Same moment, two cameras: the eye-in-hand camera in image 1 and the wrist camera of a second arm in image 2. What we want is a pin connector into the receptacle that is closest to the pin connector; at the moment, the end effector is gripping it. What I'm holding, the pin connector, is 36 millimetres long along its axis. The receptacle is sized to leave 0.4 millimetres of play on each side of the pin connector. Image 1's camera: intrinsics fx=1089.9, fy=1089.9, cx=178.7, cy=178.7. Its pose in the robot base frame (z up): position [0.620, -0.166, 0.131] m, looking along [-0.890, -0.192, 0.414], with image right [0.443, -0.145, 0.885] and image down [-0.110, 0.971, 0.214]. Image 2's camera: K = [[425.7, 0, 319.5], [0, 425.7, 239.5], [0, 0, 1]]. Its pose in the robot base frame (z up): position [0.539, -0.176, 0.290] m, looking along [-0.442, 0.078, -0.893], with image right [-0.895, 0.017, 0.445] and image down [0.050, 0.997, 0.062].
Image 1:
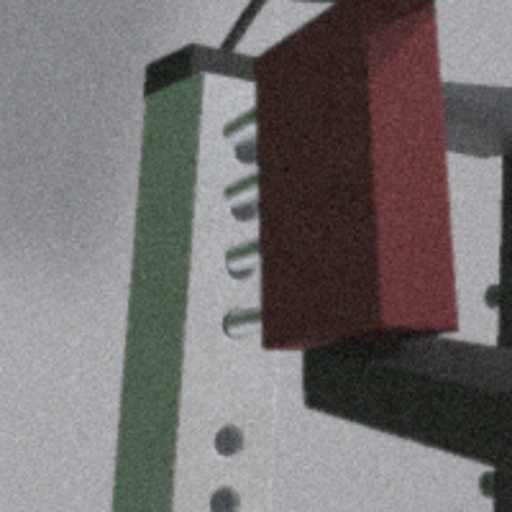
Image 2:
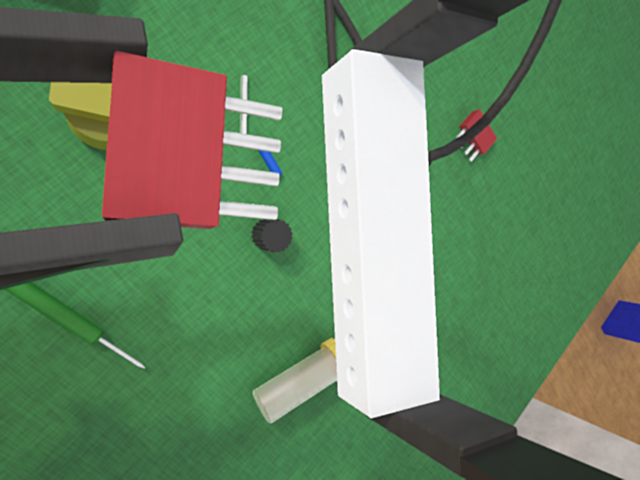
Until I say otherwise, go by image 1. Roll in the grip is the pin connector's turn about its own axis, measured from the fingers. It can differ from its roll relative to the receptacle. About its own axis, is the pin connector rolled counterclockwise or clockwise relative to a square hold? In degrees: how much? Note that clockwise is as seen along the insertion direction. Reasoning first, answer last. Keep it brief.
Across its leading end, its midline runs from (233, 122) to (238, 335)
Square in the fingers, that would run from (220, 121) to (250, 334)
So it's rolled about 7° clockwise
Final answer: clockwise, 7 degrees

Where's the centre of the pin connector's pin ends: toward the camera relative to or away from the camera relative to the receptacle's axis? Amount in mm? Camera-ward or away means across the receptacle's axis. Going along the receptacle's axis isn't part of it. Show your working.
Image 1: leading end at (235, 226), receptacle at (241, 236)
Image 2: leading end at (277, 163), receptacle at (340, 156)
Let g be the gap along the axis, d the offset away from image 1's camera, and s the offset downward in image 1
s ≈ -1.4 mm
In image 1 it looks -0.6 mm out along the axis: 0.48 g + 0.88 d + 0.01 s = -0.6
In image 2 it looks 14.8 mm out along the axis: 0.88 g - 0.42 d - 0.21 s = 14.8
Solving: g = 12.8 mm, d = -7.7 mm
Final answer: toward, 7.7 mm

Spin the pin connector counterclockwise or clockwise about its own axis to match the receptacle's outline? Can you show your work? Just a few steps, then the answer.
Across its leading end, its midline runs from (233, 122) to (238, 335)
Matched to the receptacle, that would run from (237, 123) to (234, 335)
So it's rolled about 2° counterclockwise
Final answer: clockwise

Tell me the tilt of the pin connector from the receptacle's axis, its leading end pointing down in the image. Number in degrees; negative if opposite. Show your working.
Leading end at (235, 226)
30 mm back along its center line: (374, 169)
If it were straight, that would be at (379, 203)
The difference has a component of 35.1 px up in the image
At about 10.11 px/mm, that's 35.1 / 10.11 = 3.5 mm
Its rear end leans asin(3.5 / 30) = 7° that way, so its leading end points down in the image
Final answer: 7

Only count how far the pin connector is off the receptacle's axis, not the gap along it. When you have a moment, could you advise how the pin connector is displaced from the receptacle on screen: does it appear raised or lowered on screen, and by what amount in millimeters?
Raised, 1.4 mm
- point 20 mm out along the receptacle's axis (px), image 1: (321, 225)
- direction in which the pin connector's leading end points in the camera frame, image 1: [-0.41, 0.23, 0.88]
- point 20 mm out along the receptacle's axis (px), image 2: (258, 153)
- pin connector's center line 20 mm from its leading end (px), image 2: (190, 150)
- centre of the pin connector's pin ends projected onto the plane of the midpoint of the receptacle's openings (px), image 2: (326, 164)
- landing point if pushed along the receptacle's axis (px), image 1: (190, 233)

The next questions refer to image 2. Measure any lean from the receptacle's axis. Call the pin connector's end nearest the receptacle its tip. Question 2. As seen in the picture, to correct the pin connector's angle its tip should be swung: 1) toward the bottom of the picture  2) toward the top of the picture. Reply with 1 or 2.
2

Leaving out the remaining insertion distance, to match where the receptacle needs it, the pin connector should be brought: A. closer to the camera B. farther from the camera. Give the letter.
A

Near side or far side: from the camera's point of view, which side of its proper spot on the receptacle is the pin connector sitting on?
Far side
